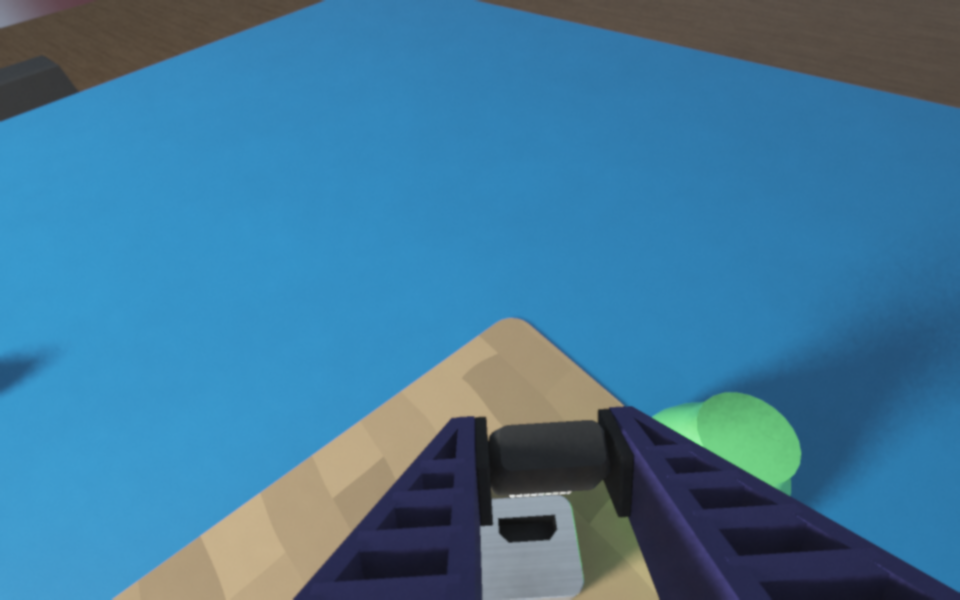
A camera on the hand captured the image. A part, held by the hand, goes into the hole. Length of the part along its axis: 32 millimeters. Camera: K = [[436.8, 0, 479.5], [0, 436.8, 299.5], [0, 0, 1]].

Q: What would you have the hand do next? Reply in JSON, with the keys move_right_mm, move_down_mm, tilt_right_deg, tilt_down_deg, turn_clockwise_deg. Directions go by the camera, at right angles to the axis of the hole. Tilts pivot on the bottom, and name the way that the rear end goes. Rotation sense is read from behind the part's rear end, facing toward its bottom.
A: {"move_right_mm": -0.1, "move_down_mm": -1.3, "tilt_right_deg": -1, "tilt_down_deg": -6, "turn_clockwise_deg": 0}
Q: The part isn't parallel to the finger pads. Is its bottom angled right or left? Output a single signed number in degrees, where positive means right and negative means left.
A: 0
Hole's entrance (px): [527, 528]
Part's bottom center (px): [538, 478]
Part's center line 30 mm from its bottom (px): [550, 447]
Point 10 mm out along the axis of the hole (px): [529, 521]
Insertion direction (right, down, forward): [0.04, 0.63, 0.77]
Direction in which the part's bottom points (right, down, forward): [0.03, 0.54, 0.84]
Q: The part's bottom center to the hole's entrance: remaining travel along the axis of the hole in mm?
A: Unclear from nearly end-on: roughly 46 to 65 mm. A side view would help.
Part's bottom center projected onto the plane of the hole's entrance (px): [528, 532]
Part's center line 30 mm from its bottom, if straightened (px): [547, 429]
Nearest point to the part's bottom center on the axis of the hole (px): [537, 473]
